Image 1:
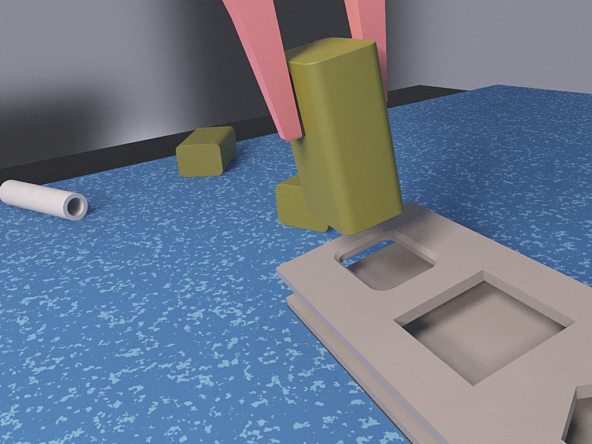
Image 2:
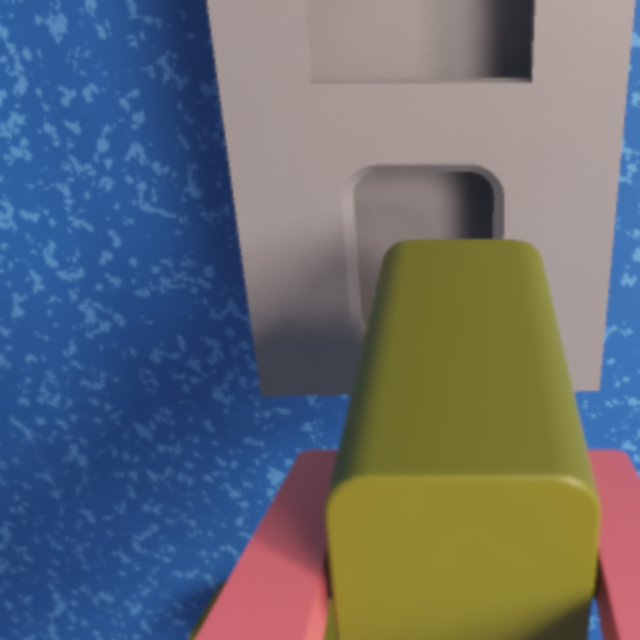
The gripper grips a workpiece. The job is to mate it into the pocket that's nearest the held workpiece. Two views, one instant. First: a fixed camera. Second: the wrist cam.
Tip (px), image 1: (353, 209)
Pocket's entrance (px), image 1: (384, 257)
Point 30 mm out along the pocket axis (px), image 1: (370, 195)
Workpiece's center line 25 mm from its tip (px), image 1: (341, 153)
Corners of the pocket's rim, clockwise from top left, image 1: (334, 254), (386, 228), (439, 259), (381, 291)
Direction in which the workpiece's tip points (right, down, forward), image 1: [0.23, 0.87, 0.44]
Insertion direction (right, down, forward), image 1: [0.26, 0.86, 0.45]
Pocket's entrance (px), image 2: (424, 265)
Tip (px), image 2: (462, 337)
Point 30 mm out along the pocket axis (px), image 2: (423, 331)
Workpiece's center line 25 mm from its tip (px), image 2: (462, 413)
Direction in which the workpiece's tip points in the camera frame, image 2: [0.00, -0.45, 0.89]
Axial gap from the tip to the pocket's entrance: 25.7 mm
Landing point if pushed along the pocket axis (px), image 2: (458, 280)
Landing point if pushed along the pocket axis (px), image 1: (366, 261)
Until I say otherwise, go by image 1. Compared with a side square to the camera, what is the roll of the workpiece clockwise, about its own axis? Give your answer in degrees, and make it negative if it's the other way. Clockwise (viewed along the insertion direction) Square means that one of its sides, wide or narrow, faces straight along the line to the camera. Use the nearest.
-26
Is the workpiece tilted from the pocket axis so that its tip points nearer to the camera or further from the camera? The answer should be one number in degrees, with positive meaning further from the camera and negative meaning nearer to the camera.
-1
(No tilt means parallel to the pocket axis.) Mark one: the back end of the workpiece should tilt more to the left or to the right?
left
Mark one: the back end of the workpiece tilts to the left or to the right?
right
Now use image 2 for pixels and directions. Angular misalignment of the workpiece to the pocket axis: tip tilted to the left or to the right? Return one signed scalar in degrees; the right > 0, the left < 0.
2
